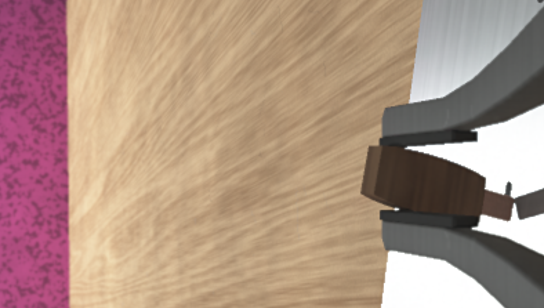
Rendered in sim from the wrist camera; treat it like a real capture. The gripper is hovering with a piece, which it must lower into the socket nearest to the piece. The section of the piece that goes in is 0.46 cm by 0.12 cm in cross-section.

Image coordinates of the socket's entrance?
(507, 195)
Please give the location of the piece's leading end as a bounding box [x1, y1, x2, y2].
[506, 196, 514, 222]
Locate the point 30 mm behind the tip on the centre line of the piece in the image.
(382, 173)
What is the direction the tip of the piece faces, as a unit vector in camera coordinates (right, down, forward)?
[0.84, 0.23, 0.50]
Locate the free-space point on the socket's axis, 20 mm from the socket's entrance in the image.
(409, 196)
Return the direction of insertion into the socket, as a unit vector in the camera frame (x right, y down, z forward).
[0.95, 0.01, 0.32]
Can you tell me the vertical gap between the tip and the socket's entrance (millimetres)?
0.7 mm
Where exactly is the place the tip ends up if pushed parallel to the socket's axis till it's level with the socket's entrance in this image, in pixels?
(513, 209)
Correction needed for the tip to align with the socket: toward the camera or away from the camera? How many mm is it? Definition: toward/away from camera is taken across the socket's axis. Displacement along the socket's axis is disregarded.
away, 1.5 mm
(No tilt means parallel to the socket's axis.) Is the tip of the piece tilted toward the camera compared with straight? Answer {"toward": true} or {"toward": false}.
{"toward": false}
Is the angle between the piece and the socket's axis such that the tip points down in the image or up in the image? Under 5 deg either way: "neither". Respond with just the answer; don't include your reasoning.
down
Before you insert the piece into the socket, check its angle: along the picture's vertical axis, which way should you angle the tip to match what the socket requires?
Up
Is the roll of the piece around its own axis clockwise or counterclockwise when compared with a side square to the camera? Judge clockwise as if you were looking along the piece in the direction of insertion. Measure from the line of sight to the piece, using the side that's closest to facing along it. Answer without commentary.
counterclockwise
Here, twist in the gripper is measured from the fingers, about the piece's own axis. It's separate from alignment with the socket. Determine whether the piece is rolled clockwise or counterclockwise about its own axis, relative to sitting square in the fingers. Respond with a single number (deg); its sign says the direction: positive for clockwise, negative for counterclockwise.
+1
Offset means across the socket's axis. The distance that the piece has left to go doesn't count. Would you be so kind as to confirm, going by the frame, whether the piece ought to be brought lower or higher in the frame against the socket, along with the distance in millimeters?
Higher, 2.5 mm
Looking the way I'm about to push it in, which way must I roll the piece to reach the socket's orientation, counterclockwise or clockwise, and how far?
Clockwise, 15°.
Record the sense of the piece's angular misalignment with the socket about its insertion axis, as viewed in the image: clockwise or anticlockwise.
anticlockwise
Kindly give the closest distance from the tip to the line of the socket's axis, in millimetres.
2.9 mm
